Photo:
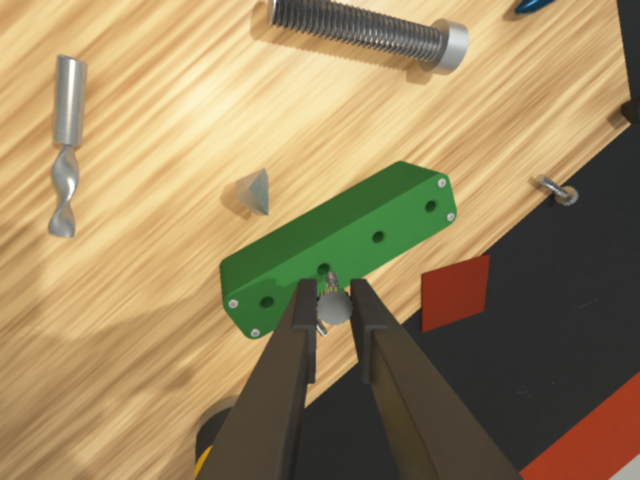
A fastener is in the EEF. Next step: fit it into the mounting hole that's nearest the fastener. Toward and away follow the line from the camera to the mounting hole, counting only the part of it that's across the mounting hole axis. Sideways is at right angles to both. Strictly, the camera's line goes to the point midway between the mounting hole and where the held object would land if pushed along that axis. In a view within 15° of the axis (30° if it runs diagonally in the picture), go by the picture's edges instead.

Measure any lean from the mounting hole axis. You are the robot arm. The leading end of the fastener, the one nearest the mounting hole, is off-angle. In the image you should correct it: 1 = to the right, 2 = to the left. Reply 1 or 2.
2
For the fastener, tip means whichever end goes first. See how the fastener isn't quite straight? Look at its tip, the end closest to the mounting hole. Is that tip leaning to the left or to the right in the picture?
Right
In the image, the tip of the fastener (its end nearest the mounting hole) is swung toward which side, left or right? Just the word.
right
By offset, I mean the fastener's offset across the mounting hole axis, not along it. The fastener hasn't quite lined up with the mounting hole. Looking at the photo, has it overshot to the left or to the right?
It has overshot to the right.
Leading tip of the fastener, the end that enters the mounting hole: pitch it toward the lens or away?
Toward the lens
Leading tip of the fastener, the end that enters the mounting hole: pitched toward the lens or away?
Away
